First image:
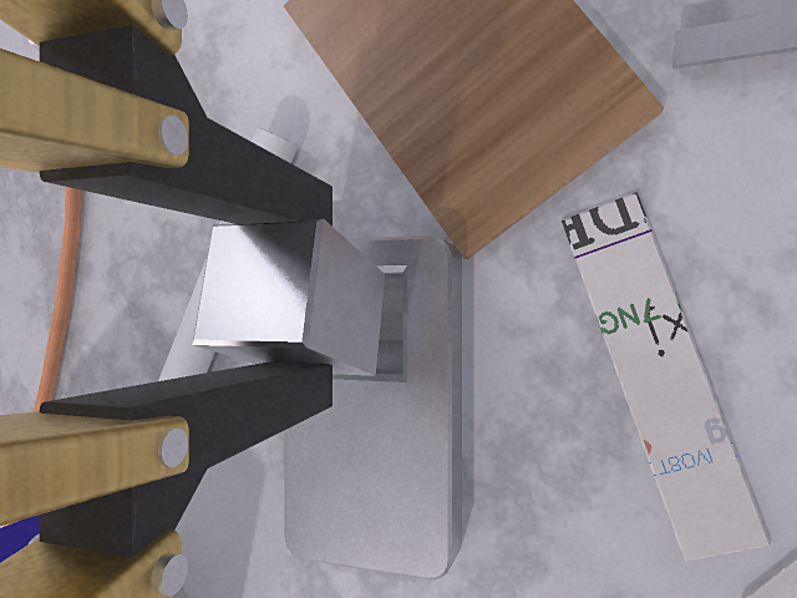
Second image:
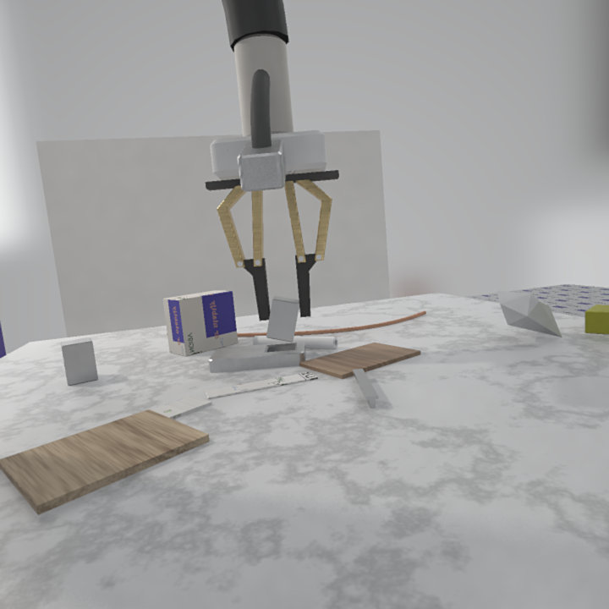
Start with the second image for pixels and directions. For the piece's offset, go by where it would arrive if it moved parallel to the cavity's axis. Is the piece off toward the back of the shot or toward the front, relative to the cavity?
Toward the back
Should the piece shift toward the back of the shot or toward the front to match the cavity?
Toward the front
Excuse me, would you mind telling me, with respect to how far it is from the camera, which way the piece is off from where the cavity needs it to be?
Too far from the camera
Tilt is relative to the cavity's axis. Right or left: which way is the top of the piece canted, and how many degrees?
Right, 15 degrees
